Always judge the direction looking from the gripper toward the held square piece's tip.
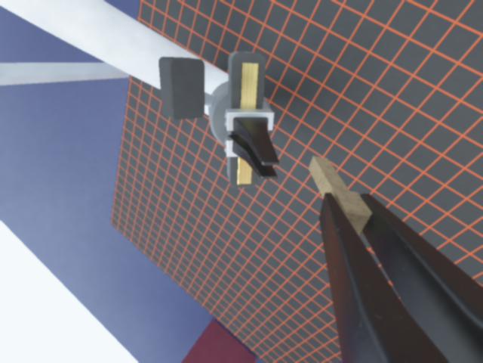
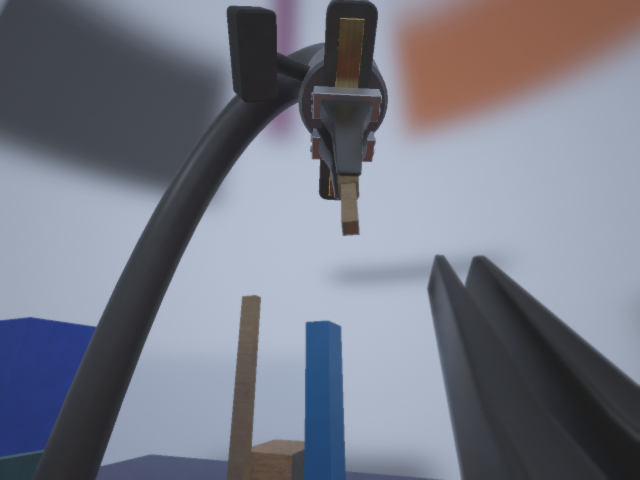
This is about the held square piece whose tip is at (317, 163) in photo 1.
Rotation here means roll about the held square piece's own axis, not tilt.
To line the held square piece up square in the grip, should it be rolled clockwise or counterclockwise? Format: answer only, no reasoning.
Counterclockwise
